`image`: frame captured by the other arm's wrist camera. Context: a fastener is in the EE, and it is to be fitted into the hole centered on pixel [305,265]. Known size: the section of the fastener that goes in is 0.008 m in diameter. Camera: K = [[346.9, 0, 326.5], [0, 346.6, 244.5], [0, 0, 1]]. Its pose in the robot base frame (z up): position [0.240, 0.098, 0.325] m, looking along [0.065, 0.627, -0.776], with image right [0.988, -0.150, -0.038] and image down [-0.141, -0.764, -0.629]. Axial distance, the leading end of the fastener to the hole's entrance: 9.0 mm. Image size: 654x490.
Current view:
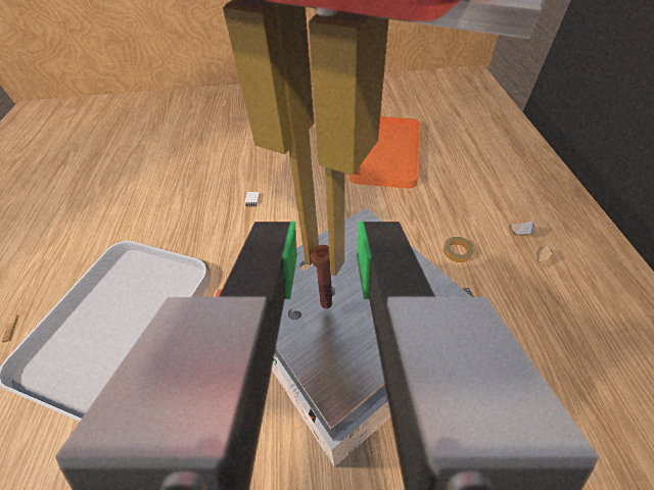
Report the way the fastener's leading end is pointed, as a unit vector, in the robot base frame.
[0.00, 0.00, -1.00]
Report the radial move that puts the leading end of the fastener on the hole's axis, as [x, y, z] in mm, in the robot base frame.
[-9.6, 38.8, 0.0]
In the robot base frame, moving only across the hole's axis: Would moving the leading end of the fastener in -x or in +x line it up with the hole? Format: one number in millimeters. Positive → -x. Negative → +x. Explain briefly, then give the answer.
Move right ≈ -10.8 mm, along [1.00, -0.03, 0.00]
Move away from the camera ≈ 38.5 mm, along [0.03, 1.00, 0.00]
x: -10.8 × 1.0 + 38.5 × 0.03 = -9.6 mm
=> 9.6
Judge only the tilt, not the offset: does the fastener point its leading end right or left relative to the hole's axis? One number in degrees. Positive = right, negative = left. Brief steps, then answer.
Leading end at [326, 303]
50 mm back along its center line: [322, 256]
If it were straight, that would be at [322, 256]
The difference has a component of 0.0 px right
At about 1.89 px/mm, that's 0.0 / 1.89 = 0.0 mm
Its back end leans asin(0.0 / 50) = 0° that way
=> 0
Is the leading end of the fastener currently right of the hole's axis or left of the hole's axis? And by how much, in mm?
right, 10.8 mm
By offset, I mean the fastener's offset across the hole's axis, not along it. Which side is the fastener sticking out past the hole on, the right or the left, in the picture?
right
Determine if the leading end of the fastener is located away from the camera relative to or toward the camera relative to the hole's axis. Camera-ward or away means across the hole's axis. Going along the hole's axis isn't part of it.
toward
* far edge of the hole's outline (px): [305, 260]
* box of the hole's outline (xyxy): [299, 260, 312, 270]
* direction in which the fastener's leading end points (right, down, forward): [0.04, 0.63, 0.78]
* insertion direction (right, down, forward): [0.04, 0.63, 0.78]
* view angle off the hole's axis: 36°
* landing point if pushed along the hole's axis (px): [326, 310]
